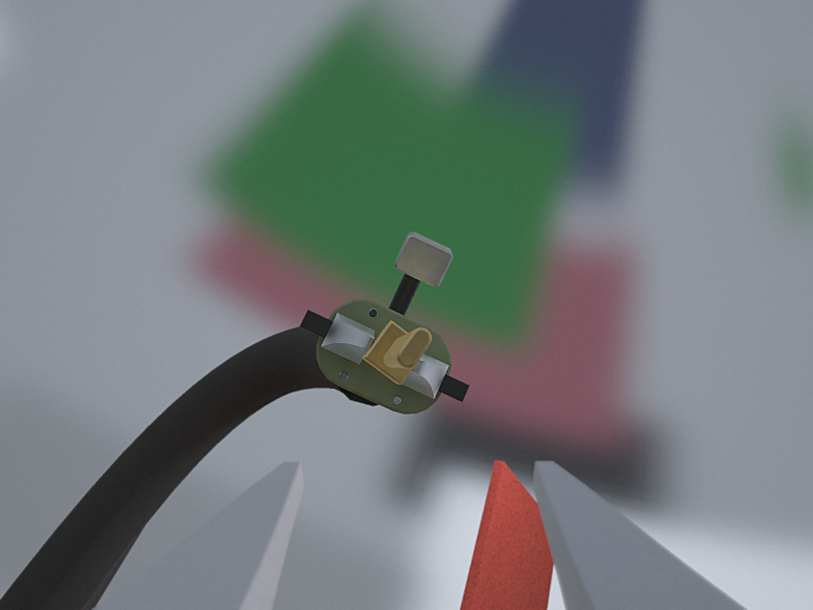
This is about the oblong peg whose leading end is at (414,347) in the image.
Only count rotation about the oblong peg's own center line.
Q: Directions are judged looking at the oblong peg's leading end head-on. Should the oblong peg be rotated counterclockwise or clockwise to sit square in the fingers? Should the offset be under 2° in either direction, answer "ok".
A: counterclockwise
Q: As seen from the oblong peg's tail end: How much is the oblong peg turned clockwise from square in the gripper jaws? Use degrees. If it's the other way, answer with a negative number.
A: -11.3
